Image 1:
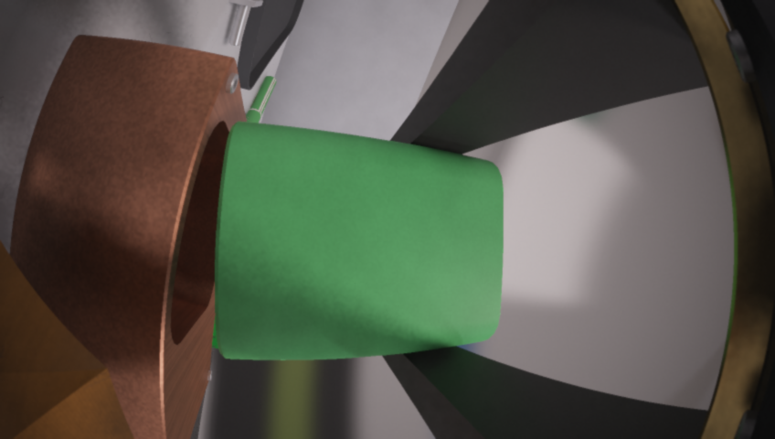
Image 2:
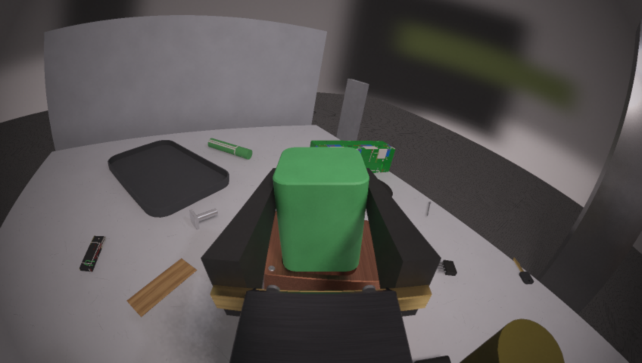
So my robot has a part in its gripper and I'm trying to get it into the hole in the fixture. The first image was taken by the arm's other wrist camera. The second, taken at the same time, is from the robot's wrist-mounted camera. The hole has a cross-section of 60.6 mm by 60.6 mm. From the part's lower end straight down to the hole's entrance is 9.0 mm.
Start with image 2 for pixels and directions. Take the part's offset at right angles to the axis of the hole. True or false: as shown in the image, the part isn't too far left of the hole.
True

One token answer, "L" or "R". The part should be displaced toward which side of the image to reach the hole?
L

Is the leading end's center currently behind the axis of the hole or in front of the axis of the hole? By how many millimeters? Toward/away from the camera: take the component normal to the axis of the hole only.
in front, 7.6 mm

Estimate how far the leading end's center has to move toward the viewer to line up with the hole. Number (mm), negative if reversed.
-7.6

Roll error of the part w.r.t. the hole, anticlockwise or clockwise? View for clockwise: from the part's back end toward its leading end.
clockwise

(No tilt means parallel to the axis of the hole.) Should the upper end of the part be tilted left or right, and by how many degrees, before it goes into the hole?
Right, 9 degrees

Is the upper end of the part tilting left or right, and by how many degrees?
Left, 9 degrees

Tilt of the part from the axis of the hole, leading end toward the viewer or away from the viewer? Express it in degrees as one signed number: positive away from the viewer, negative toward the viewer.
1
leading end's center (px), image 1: [232, 239]
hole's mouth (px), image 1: [209, 232]
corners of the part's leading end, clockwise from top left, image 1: [231, 112], [247, 169], [239, 311], [218, 365]
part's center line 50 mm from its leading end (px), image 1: [391, 248]
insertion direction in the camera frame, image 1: [-0.91, -0.23, -0.35]
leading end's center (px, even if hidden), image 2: [320, 245]
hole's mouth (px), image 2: [318, 247]
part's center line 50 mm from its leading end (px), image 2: [320, 192]
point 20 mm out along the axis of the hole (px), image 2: [322, 229]
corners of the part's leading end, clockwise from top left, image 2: [290, 224], [351, 224], [358, 270], [283, 270]
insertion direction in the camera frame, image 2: [-0.16, 0.87, 0.47]
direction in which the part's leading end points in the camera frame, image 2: [0.00, 0.88, 0.48]
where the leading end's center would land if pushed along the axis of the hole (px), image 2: [319, 253]
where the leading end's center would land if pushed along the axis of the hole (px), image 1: [203, 232]
